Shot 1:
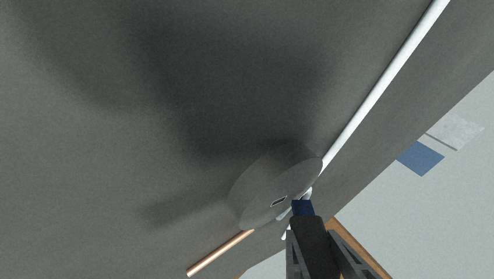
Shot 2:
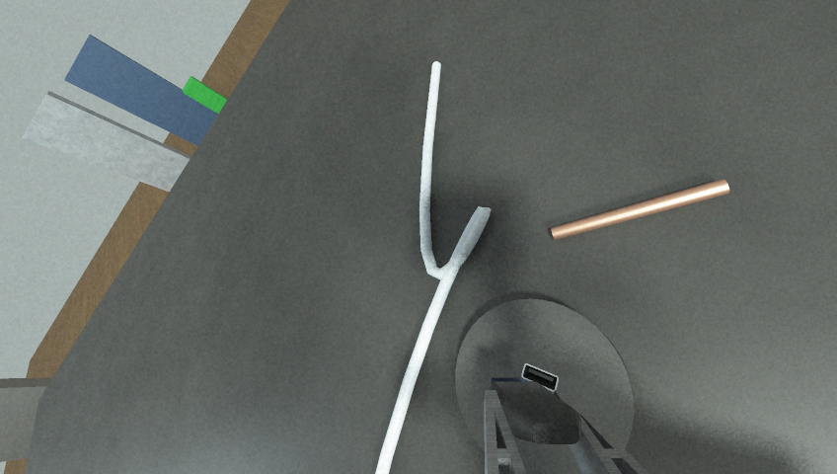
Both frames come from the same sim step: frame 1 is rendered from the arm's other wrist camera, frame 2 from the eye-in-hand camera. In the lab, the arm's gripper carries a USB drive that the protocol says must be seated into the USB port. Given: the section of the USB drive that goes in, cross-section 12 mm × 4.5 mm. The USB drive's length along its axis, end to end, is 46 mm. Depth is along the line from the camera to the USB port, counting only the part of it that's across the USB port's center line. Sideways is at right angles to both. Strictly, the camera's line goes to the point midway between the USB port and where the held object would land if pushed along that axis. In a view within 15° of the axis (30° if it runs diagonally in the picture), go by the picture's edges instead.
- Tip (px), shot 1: (300, 201)
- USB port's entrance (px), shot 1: (278, 201)
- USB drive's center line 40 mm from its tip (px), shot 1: (319, 274)
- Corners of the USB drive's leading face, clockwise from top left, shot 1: (291, 199), (310, 199), (309, 203), (290, 203)
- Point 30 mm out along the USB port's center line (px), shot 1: (312, 243)
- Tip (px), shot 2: (506, 383)
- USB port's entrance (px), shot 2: (539, 377)
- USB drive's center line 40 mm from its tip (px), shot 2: (545, 423)
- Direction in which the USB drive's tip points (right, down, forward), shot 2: [0.02, 0.18, 0.98]
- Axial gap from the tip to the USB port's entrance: 8.5 mm
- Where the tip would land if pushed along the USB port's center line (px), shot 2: (513, 382)
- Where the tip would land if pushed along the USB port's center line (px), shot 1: (291, 191)
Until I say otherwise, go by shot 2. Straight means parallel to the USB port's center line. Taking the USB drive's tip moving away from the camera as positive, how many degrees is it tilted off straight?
31°
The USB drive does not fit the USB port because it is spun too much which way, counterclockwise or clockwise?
counterclockwise
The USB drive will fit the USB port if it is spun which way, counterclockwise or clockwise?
clockwise
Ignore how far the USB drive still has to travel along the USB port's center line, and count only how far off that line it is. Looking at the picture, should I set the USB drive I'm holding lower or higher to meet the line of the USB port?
higher
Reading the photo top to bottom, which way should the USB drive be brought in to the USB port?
Toward the top
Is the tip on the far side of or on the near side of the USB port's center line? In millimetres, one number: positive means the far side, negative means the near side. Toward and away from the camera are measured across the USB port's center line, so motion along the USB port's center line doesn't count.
+10.8
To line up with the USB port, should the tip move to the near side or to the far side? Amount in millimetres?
Near side, 10.8 mm
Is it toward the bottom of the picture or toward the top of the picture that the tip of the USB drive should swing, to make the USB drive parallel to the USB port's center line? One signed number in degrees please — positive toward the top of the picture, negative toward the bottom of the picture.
-15
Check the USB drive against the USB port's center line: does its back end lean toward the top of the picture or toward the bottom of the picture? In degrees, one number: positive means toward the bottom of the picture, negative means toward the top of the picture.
+15
